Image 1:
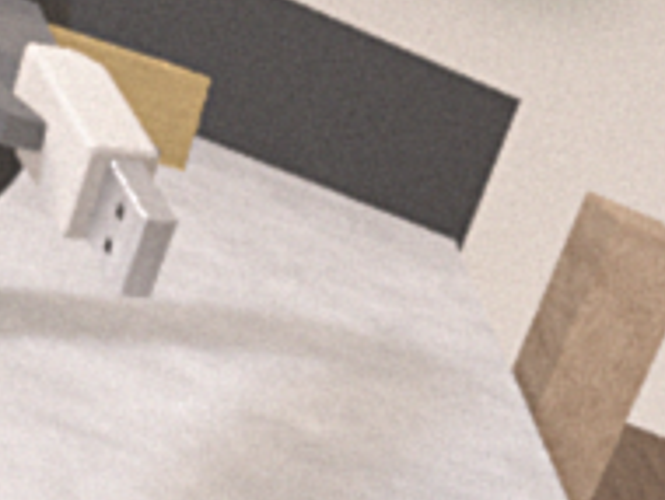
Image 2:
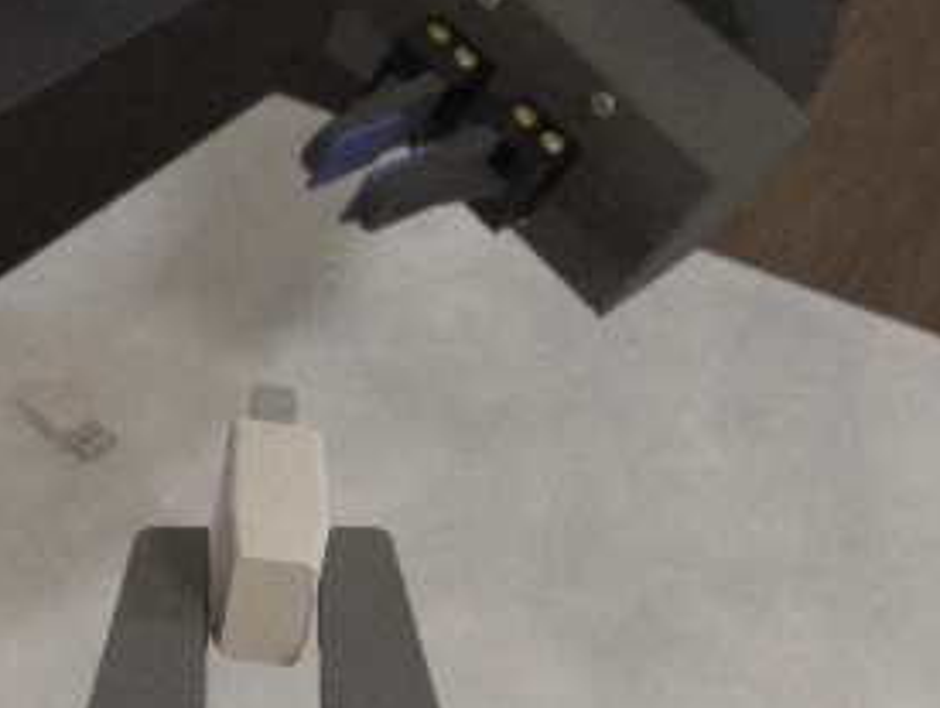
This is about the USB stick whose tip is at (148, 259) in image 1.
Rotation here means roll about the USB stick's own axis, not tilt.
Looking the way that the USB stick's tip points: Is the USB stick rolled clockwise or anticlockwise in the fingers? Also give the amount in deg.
Clockwise, 9 degrees
